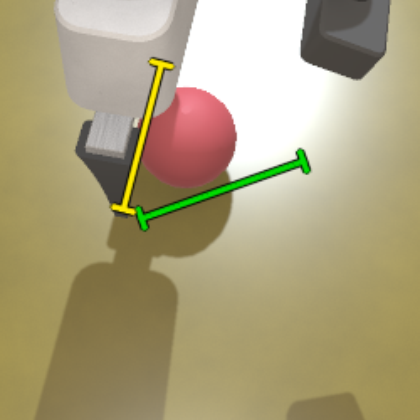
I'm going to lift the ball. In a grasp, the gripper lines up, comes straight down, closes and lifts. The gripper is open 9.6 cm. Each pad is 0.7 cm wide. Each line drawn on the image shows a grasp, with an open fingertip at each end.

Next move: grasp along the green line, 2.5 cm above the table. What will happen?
The fingers miss it, and close on air.
